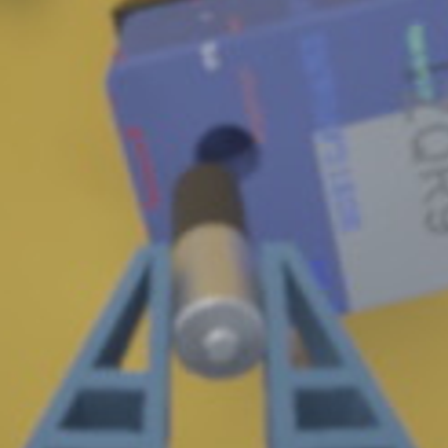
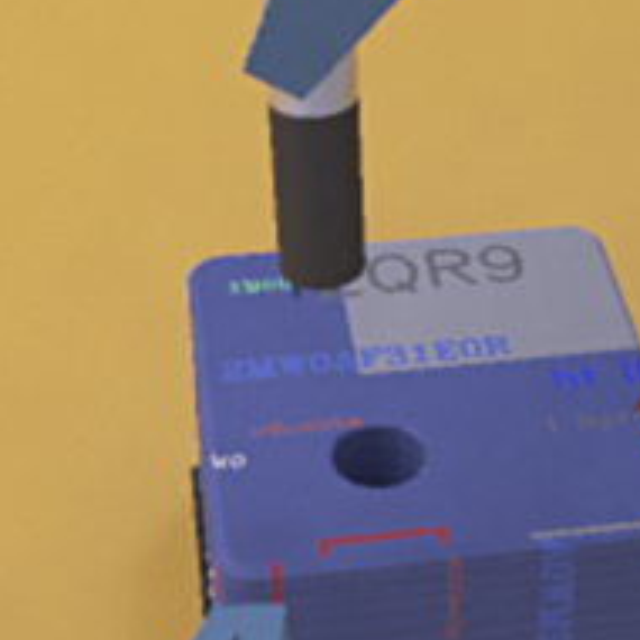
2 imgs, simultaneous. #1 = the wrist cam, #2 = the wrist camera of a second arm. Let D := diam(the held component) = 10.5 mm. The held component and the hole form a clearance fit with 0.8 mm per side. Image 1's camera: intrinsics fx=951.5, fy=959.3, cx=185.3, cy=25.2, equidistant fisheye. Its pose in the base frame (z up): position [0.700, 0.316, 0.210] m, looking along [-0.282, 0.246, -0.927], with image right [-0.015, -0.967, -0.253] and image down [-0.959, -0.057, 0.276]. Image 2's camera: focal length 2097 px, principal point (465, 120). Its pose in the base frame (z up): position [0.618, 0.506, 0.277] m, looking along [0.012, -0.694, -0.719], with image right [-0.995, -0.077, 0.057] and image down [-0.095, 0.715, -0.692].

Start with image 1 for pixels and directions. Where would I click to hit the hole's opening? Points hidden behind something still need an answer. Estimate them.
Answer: (227, 156)

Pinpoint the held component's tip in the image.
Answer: (206, 194)

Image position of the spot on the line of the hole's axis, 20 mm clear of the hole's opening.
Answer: (230, 200)

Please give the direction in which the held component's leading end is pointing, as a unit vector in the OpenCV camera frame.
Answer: [-0.01, -0.20, 0.98]

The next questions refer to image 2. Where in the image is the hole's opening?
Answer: (379, 454)

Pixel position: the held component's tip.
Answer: (322, 267)

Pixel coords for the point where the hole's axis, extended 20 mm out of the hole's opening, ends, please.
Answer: (378, 330)

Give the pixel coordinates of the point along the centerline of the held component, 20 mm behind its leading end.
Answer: (314, 122)

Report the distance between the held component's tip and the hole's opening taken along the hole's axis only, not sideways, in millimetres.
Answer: 32.1 mm

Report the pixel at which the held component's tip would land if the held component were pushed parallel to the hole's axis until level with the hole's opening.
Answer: (327, 471)

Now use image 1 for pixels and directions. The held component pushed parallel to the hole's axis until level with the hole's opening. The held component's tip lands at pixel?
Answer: (205, 125)

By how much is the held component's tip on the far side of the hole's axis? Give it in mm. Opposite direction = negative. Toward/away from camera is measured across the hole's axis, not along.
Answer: -6.4

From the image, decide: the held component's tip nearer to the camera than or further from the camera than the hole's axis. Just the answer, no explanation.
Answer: nearer

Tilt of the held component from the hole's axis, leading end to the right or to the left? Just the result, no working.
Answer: left

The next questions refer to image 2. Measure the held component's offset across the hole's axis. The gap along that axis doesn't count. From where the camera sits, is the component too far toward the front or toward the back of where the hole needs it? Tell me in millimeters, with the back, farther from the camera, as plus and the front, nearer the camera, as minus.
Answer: -3.2 mm

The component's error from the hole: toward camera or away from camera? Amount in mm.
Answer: Toward camera, 3.2 mm.
